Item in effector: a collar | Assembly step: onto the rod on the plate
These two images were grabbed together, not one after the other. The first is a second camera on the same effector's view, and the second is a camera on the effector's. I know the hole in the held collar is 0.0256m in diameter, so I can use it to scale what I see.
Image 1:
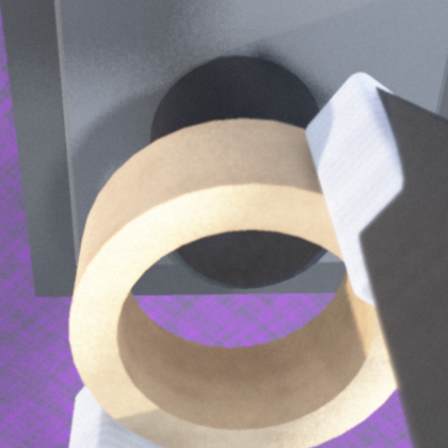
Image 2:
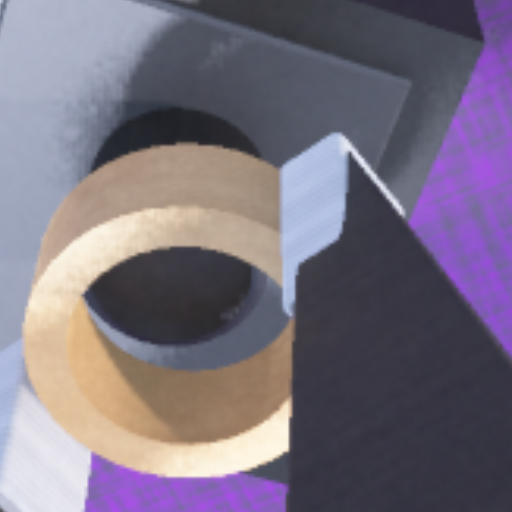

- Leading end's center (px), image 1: [235, 260]
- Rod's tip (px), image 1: [251, 219]
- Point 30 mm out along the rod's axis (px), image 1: [286, 403]
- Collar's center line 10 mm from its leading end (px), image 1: [241, 314]
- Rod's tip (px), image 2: [169, 271]
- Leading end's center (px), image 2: [191, 279]
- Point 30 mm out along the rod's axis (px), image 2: [150, 422]
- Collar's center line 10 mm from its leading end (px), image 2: [187, 328]
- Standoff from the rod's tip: 5 mm
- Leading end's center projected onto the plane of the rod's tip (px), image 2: [193, 258]
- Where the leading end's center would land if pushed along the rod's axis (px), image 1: [232, 237]

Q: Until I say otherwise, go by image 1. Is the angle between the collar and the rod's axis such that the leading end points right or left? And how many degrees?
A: 1 degree right

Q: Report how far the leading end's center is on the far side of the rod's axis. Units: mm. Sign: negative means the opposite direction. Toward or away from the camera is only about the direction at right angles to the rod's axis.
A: 2

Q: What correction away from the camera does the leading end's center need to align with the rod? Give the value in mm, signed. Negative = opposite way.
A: -2

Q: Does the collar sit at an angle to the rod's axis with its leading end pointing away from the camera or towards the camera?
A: Away

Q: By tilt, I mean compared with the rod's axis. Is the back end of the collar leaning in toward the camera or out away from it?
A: toward

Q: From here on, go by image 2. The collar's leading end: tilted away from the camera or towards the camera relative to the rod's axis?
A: Towards
